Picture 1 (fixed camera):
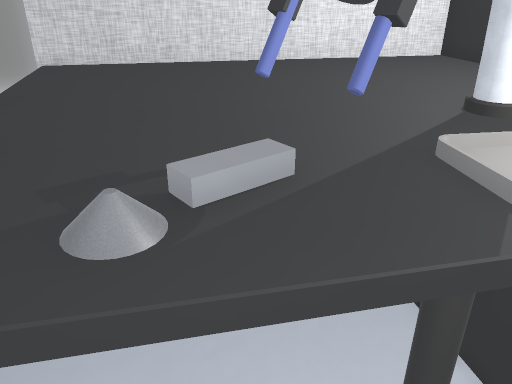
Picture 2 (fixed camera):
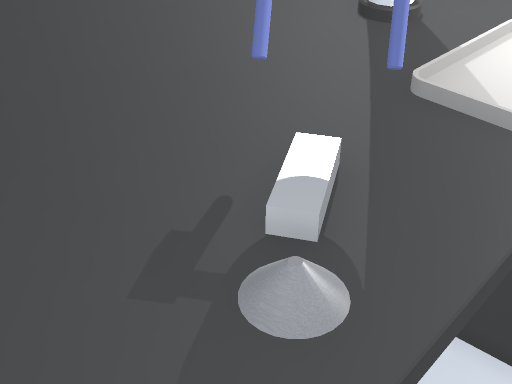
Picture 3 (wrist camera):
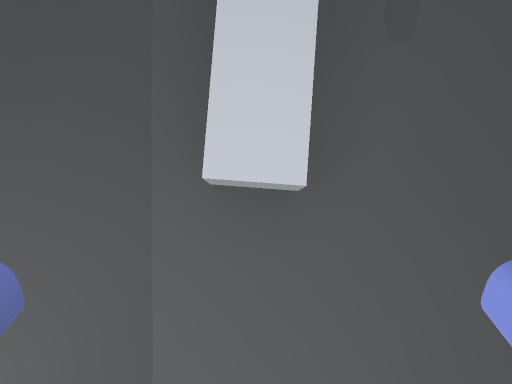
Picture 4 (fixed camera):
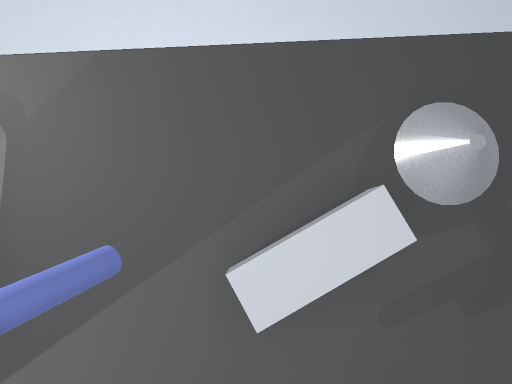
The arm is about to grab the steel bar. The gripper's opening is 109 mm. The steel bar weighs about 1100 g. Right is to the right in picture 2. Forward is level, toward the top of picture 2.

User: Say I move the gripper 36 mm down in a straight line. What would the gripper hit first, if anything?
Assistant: Nothing
